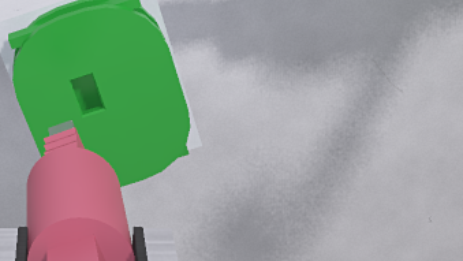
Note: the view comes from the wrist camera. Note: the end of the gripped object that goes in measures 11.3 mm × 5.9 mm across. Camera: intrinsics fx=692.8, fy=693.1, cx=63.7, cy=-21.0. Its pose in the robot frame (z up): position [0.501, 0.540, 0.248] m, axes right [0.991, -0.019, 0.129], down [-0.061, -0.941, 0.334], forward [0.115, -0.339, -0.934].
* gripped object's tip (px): (68, 141)
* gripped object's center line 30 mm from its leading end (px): (77, 227)
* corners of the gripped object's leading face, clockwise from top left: (49, 127), (71, 119), (86, 155), (65, 162)
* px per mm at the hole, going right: 3.6
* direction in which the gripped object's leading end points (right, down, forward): [-0.06, -0.36, 0.93]
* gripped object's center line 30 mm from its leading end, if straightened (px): (77, 227)
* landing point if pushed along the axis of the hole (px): (62, 89)

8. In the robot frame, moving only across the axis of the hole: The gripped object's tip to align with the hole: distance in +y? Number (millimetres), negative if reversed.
-2

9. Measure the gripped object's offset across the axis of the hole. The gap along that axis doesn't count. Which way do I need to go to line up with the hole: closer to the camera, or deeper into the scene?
Deeper into the scene.

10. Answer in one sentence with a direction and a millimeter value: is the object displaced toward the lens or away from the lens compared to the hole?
It is displaced 3 mm toward the lens.

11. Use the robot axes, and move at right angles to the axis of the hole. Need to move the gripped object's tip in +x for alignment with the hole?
yes

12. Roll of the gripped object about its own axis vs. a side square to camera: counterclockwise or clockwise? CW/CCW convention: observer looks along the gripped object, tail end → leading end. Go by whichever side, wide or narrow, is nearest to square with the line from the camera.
counterclockwise

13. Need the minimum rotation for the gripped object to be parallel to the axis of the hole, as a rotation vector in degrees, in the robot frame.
[0, 0, 0]

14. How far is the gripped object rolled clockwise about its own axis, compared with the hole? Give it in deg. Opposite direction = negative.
-2

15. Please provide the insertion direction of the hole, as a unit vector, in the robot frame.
[0.07, 0.02, -1.00]

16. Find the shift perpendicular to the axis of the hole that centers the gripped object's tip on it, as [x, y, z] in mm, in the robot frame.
[6.7, -2.3, 0.4]
